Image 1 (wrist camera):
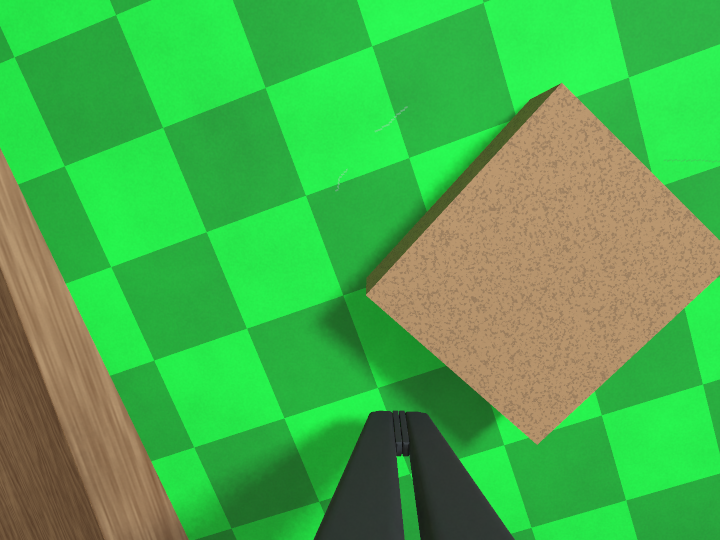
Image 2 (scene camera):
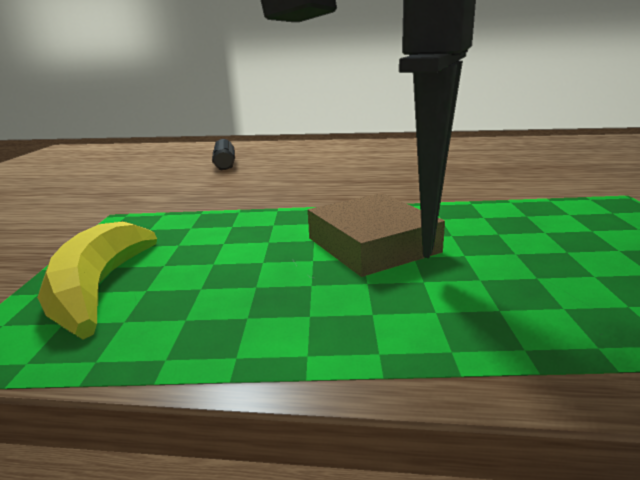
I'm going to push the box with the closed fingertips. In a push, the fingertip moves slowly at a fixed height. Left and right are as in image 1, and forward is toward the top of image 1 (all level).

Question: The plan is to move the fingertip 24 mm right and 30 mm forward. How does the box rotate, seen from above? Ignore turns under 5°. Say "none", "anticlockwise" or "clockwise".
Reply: none

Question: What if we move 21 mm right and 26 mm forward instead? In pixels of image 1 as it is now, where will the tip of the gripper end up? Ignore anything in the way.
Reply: [468, 338]
